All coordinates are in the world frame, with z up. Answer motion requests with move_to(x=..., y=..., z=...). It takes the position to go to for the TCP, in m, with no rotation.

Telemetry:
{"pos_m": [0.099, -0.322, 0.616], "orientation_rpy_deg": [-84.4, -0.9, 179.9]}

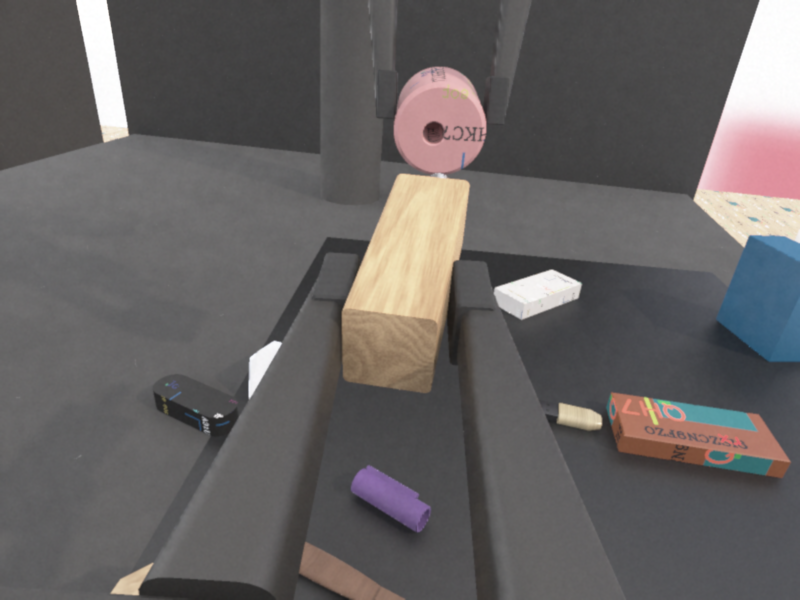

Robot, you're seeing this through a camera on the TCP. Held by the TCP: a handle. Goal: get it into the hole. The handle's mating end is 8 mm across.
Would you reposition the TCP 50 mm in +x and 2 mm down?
move_to(x=0.149, y=-0.322, z=0.614)
